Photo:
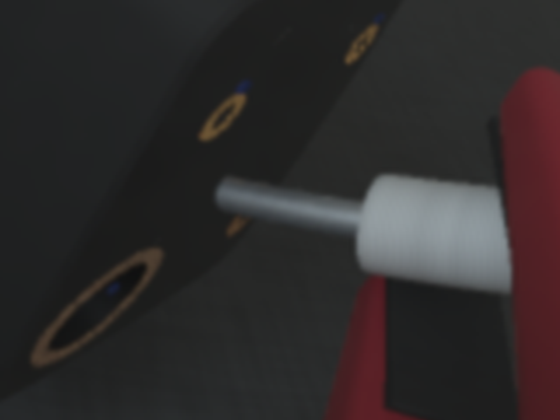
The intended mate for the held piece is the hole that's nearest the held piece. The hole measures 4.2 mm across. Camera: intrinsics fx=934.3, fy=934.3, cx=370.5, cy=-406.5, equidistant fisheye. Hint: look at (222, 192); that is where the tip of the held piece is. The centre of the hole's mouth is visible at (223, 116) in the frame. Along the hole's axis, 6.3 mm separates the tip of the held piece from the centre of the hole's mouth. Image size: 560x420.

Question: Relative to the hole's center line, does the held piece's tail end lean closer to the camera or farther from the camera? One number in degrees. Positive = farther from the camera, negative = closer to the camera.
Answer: -19

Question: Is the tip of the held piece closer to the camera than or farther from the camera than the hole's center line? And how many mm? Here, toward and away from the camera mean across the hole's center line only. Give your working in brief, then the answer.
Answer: Tip at (222, 192), hole at (223, 116)
Gap along the axis ≈ 6.3 mm
Pushed straight in, it lands at (179, 155)
Its miss has a component of 5.2 px closer to the camera
Scale that way ≈ 2.31 px/mm
Offset = 5.2 / 2.31 = 2.3 mm
=> closer, 2.3 mm
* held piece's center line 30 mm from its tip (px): (495, 239)
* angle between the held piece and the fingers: 69 degrees
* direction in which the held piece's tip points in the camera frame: [-0.92, 0.09, 0.37]
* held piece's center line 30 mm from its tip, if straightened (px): (447, 360)
